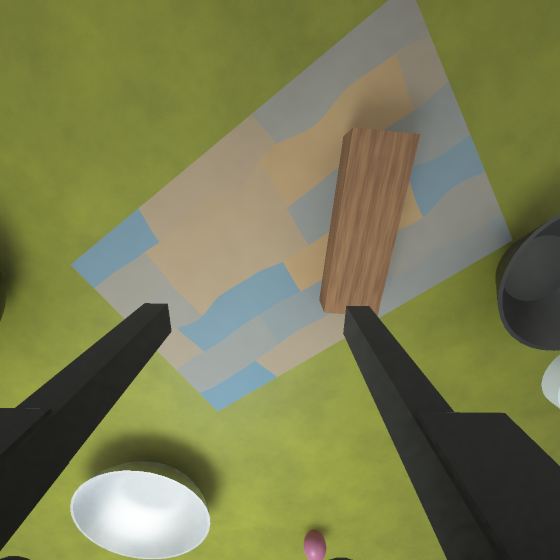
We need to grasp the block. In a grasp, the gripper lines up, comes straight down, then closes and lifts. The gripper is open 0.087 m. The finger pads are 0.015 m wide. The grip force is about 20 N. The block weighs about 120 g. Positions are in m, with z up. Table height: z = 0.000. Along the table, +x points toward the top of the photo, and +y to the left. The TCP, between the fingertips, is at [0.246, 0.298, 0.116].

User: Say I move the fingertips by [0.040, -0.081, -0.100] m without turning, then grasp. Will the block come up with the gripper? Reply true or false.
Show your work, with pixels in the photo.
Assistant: Open fingertips: [311, 217] and [416, 219]
Their height above the table: 0.016 m
Way in: clear.
The fingers overlap it by 0.012 m from their tips.
Width at the pads: 0.048 m
Once gripped, the pads press on it head-on.
Weight: about 120 g
Center of mass: [361, 230], 0.011 m horizontally from the middle of where it's gripped
The pads can hold that.
Answer: true
